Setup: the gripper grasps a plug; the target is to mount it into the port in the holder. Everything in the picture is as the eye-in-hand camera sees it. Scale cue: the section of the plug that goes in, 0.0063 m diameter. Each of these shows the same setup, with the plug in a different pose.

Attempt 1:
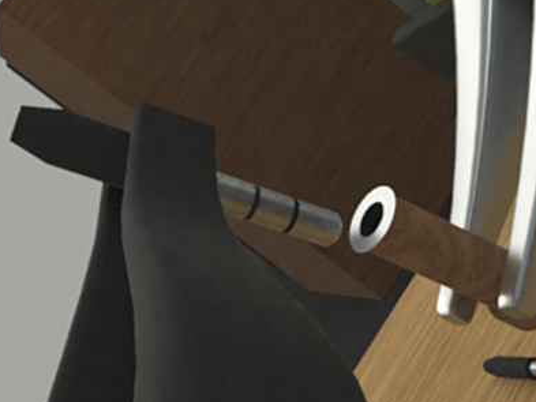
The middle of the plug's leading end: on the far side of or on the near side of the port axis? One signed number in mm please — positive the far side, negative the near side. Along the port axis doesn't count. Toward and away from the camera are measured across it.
6.0
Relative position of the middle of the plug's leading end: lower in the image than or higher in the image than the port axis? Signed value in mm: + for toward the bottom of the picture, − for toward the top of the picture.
4.6
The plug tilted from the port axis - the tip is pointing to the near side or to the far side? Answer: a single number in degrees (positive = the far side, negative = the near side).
-1
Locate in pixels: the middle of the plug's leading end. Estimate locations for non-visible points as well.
(335, 231)

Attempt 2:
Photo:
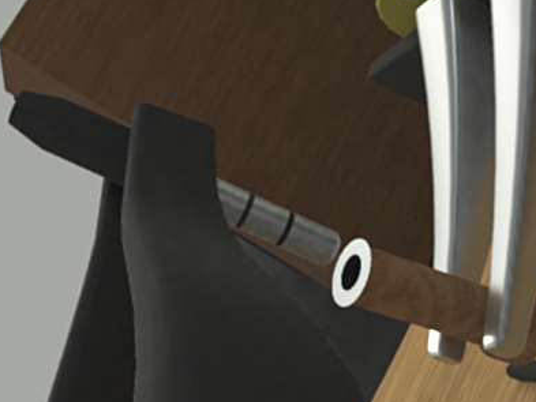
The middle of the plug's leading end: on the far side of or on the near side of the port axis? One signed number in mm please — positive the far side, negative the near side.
-2.6
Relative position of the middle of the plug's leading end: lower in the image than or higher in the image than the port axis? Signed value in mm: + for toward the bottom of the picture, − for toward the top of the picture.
-2.5
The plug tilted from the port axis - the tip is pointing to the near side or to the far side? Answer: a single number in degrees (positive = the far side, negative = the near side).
-10
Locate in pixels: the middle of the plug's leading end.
(334, 251)

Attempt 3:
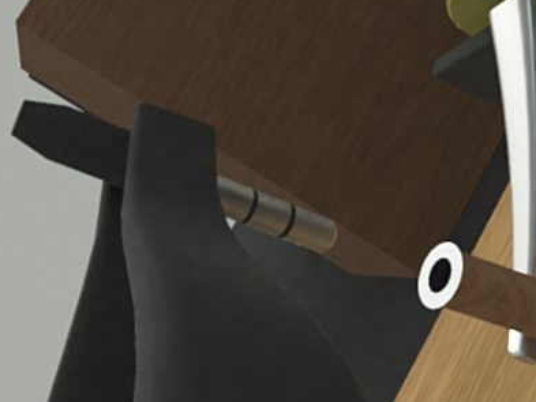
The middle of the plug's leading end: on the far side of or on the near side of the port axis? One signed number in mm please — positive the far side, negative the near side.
4.2
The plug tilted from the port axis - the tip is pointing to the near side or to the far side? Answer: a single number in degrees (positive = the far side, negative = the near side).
2
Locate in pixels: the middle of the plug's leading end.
(329, 238)

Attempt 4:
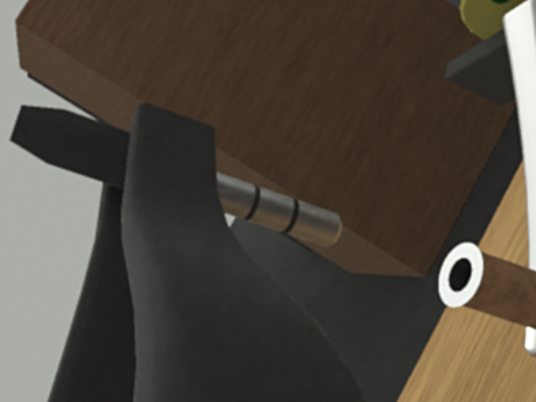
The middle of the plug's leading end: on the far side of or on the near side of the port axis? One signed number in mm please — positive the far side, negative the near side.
0.2
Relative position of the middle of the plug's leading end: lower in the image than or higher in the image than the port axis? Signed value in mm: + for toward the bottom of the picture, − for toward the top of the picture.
-0.1
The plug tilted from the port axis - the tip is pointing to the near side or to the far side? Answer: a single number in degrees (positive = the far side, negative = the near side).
0
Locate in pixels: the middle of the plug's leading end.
(335, 231)

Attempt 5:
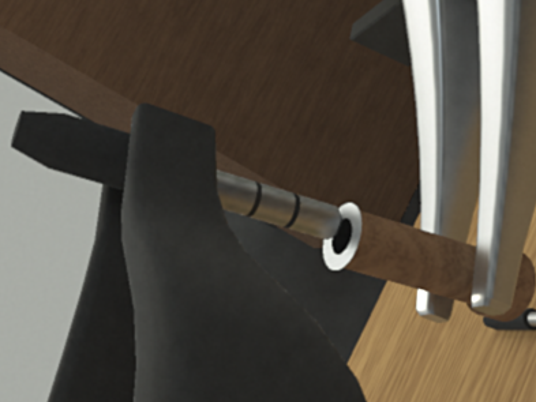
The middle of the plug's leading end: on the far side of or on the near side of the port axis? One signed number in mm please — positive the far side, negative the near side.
2.9
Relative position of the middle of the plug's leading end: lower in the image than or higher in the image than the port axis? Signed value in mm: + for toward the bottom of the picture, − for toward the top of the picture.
-1.8
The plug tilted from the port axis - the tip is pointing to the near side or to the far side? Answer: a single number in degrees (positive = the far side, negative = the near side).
0
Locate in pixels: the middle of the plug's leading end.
(335, 224)

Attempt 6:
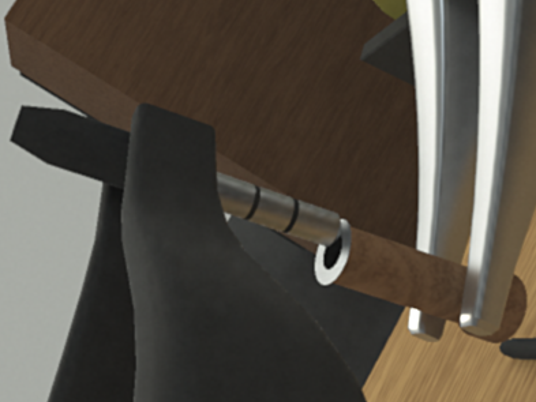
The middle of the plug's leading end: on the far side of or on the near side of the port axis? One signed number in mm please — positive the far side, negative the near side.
-0.4
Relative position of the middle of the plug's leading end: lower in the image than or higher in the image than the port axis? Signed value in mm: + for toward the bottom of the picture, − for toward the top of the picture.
-3.6
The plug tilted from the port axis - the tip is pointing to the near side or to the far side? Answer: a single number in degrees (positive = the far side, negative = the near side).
0
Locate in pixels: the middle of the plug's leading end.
(335, 231)

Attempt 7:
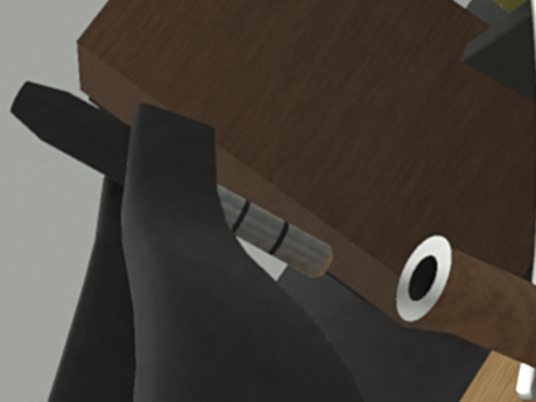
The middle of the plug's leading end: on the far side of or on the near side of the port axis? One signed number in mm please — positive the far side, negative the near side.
28.5
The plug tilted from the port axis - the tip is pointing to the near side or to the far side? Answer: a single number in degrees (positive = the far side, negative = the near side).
-6
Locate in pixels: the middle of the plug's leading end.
(326, 264)

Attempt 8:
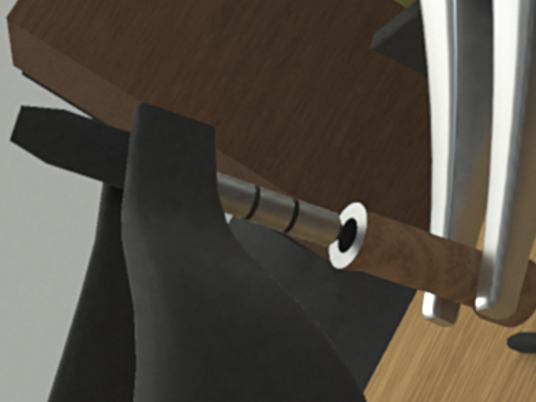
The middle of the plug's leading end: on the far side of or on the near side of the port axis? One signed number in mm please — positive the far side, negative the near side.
0.0
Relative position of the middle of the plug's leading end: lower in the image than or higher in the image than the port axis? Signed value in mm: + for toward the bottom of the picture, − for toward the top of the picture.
0.0
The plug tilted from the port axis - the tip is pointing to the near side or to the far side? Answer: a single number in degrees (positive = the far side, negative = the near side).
0
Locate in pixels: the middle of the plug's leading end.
(335, 231)
